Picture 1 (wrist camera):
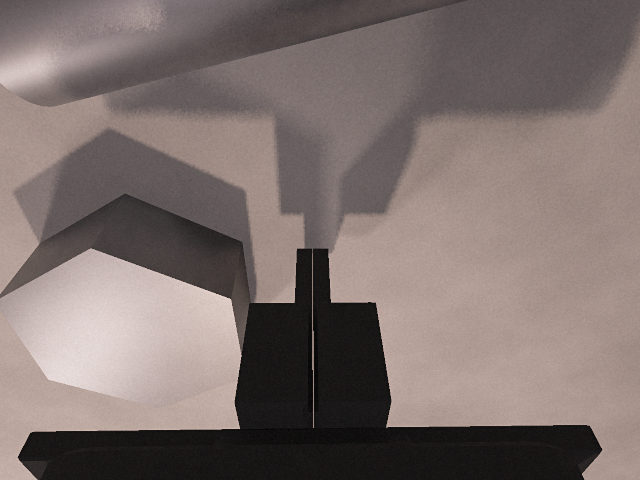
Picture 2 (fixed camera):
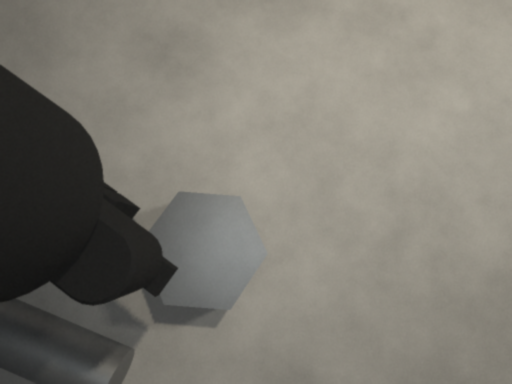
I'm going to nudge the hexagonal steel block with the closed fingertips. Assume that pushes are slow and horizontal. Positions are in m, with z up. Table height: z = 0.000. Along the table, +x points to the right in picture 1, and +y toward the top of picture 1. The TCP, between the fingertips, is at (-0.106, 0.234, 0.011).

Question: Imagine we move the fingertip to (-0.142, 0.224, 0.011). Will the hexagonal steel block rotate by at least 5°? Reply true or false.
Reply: false
